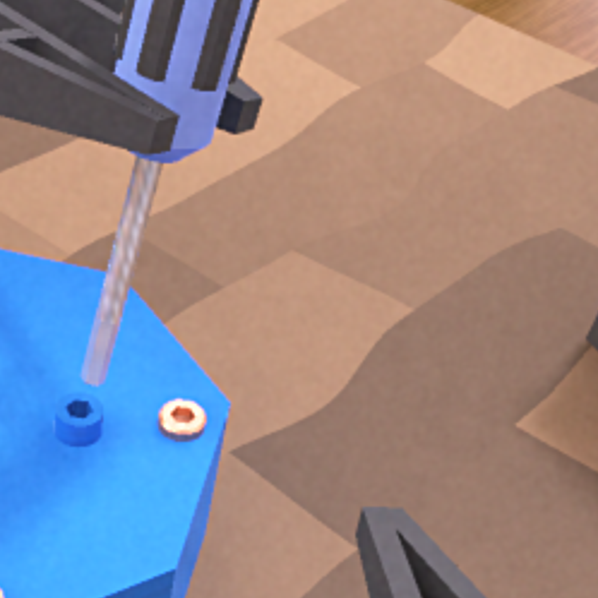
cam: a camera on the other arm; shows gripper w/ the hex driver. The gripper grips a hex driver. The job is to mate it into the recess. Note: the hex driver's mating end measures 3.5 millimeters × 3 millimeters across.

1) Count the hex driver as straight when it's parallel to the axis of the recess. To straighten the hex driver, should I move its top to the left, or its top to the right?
Top to the left
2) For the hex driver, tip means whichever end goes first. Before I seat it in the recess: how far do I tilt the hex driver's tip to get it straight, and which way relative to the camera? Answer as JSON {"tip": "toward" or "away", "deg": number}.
{"tip": "away", "deg": 12.1}
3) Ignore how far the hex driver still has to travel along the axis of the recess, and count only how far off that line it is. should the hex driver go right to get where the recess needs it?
no
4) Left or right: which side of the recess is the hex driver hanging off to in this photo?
right
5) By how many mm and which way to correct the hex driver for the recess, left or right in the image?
1.5 mm left
